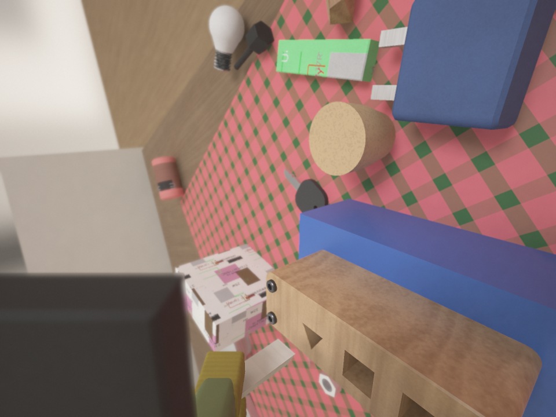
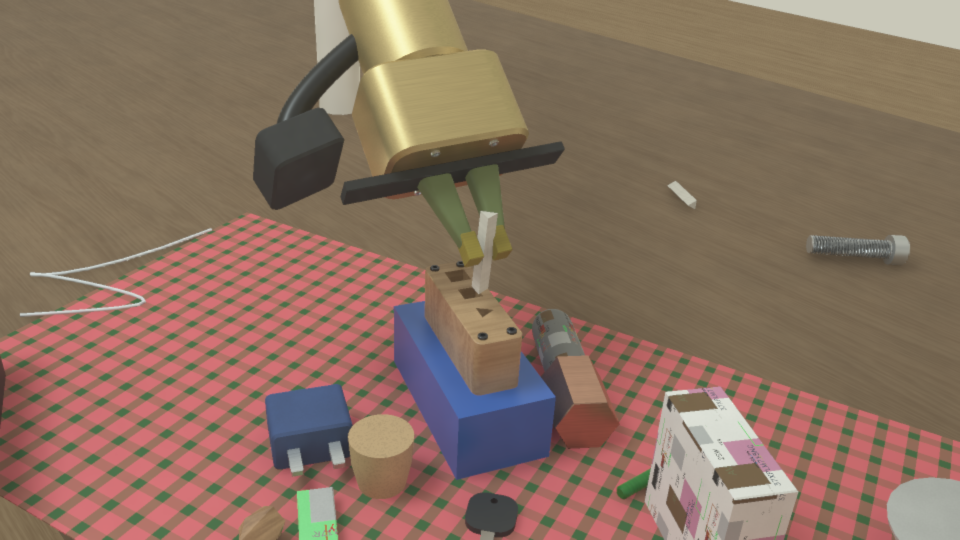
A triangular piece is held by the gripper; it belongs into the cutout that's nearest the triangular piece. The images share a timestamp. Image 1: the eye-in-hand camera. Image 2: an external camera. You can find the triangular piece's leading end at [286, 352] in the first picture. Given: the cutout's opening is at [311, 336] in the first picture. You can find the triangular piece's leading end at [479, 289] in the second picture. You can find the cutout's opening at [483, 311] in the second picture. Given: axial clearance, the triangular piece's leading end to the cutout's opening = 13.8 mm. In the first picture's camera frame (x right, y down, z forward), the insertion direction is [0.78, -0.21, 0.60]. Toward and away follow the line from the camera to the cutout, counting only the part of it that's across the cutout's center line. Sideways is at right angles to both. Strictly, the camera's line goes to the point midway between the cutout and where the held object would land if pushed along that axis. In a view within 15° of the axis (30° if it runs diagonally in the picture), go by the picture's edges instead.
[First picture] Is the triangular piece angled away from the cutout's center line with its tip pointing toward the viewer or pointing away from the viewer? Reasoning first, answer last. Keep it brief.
If it were straight, the triangular piece would be seen about 63° from end-on
It's seen about 66° from end-on
Its rear end leans 66 - 63 = 3° away from the viewer, so its tip points toward the viewer
=> Toward
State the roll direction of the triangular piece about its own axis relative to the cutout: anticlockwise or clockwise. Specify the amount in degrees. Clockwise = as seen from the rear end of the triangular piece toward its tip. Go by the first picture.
Anticlockwise, 3 degrees
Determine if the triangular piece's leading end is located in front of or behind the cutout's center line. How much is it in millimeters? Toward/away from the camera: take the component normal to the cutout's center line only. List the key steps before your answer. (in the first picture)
The first picture: tip at [286, 352], cutout at [311, 336]
The second picture: tip at [479, 289], cutout at [483, 311]
Let g be the gap along the axis, d the offset away from the first picture's camera, and s the offset downward in the first picture
s ≈ -0.4 mm
In the first picture it looks 10.0 mm out along the axis: 0.84 g + 0.54 d = 10.0
In the second picture it looks -3.1 mm across the axis (right is positive): 0.98 d + 0.21 s = -3.1
Solving: g = 13.9 mm, d = -3.1 mm
=> In front, 3.1 mm
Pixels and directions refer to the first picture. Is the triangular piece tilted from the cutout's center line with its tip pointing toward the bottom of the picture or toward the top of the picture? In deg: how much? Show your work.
Tip at [286, 352]
10 mm back along its center line: [263, 368]
If it were straight, that would be at [263, 367]
The difference has a component of 0.9 px toward the bottom of the picture
At about 3.38 px/mm, that's 0.9 / 3.38 = 0.3 mm
Its rear end leans asin(0.3 / 10) = 2° that way, so its tip points toward the top of the picture
=> Up, 2 degrees
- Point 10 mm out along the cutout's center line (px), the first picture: [292, 350]
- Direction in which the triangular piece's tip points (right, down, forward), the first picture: [0.78, -0.26, 0.57]
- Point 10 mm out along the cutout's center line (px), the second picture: [484, 296]
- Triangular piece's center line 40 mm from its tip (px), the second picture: [487, 224]
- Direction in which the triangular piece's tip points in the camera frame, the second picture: [-0.11, 0.87, 0.47]
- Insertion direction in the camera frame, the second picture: [-0.05, 0.87, 0.48]
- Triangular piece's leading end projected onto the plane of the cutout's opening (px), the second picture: [478, 310]
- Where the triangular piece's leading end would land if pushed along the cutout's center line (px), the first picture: [314, 333]
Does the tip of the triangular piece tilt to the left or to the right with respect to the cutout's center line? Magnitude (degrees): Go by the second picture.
Left, 4 degrees
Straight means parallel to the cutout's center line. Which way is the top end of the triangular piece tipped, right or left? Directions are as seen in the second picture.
It's tipped right.
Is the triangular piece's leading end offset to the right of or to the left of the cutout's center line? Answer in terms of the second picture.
Left
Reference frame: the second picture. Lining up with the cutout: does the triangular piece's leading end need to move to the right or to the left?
Right
